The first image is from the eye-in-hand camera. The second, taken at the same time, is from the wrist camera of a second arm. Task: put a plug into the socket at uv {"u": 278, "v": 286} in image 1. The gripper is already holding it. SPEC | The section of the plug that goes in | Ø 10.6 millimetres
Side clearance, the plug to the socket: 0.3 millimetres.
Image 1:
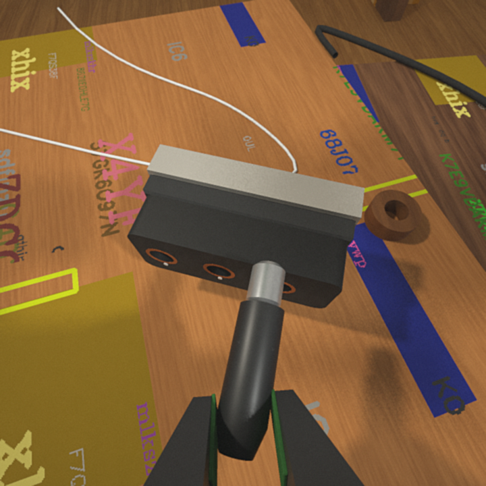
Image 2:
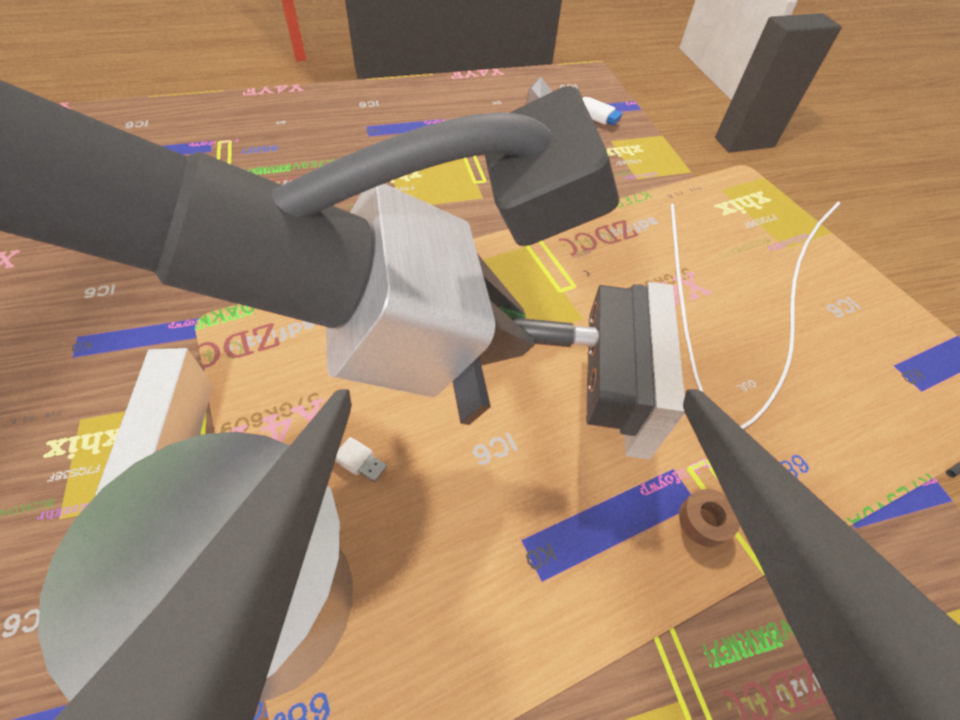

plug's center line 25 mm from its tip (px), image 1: (255, 345)
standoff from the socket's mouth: 5 mm
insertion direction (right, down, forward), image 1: [0.26, -0.87, 0.43]
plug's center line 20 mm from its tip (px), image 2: (560, 334)
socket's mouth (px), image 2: (592, 380)
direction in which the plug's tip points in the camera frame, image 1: [0.20, -0.88, 0.44]
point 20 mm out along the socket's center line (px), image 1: (268, 333)
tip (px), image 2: (596, 337)
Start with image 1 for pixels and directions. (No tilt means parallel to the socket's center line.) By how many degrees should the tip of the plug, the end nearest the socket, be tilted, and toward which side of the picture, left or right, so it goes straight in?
3° to the right
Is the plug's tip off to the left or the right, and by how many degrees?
The left, 3°
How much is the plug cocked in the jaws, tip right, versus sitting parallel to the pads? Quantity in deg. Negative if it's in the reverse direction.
15
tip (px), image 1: (269, 265)
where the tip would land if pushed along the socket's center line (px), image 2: (606, 339)
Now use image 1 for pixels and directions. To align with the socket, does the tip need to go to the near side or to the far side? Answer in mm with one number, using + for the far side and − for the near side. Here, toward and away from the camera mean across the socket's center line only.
33
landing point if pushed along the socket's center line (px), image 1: (273, 251)
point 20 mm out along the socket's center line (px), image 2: (559, 375)
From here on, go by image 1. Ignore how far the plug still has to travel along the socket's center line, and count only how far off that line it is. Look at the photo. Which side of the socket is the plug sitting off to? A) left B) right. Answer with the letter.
A
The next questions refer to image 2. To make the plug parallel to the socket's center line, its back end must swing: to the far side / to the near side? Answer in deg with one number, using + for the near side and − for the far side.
-2
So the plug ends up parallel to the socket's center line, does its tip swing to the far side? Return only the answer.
no
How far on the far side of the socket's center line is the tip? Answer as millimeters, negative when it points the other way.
-23
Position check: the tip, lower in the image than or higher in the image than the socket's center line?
higher
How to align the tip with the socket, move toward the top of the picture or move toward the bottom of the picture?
down
